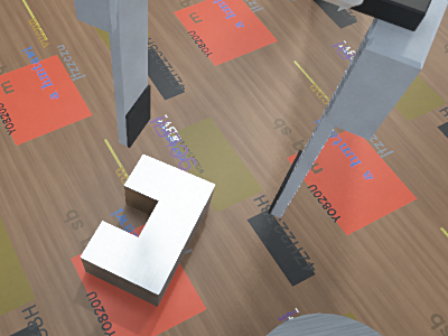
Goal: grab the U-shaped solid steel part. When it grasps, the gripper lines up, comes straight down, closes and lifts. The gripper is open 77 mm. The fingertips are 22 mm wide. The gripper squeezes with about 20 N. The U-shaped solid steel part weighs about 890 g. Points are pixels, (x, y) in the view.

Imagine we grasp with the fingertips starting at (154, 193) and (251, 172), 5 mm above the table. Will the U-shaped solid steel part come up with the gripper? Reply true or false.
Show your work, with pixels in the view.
Way in: a finger hits the U-shaped solid steel part at (157, 191).
Answer: false
